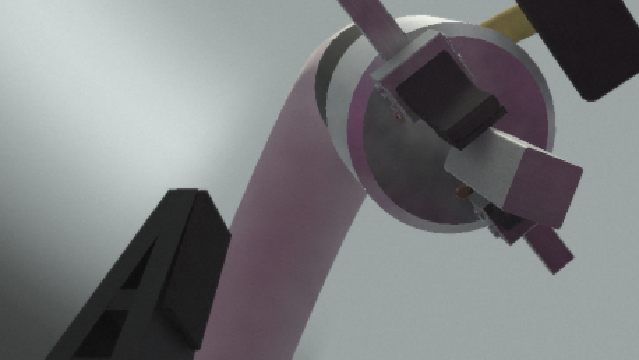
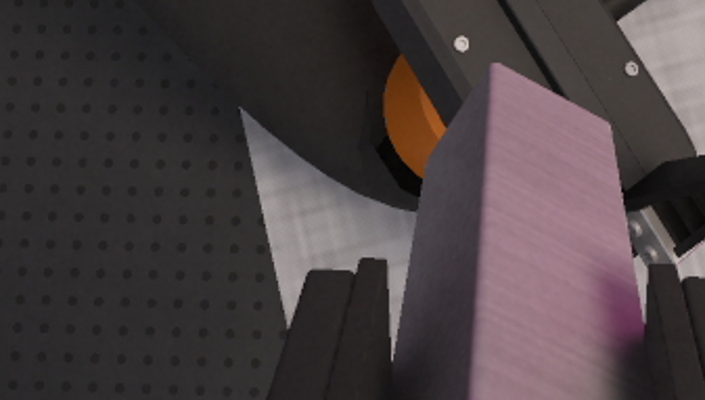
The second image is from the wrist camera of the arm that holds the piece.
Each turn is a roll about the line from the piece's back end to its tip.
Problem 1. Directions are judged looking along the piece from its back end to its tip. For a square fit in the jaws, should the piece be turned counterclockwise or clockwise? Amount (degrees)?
31° counterclockwise

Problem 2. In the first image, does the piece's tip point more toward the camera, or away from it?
toward

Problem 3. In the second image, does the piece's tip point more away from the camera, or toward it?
away

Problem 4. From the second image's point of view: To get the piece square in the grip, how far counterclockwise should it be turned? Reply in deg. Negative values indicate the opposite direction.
31
